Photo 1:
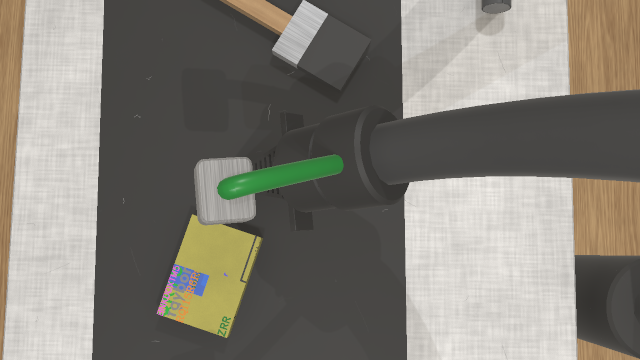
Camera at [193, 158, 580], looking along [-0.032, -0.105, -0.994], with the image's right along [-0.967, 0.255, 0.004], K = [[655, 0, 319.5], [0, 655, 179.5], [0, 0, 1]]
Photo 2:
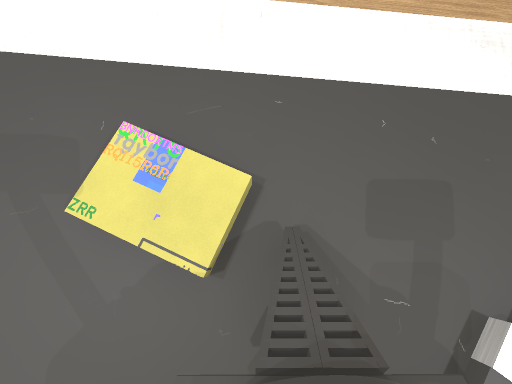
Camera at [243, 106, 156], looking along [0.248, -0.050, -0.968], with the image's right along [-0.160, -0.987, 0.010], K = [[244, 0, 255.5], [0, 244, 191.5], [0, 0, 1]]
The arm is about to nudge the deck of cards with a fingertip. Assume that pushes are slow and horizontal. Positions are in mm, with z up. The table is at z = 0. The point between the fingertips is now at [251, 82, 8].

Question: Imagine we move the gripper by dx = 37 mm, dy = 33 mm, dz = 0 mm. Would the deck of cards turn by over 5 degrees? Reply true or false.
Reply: true

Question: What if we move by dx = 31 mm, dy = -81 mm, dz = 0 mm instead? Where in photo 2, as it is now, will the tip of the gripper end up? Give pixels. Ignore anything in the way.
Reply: [404, 168]

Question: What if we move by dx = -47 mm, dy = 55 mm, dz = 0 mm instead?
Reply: [207, 340]

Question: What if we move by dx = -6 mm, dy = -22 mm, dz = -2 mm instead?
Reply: [328, 240]
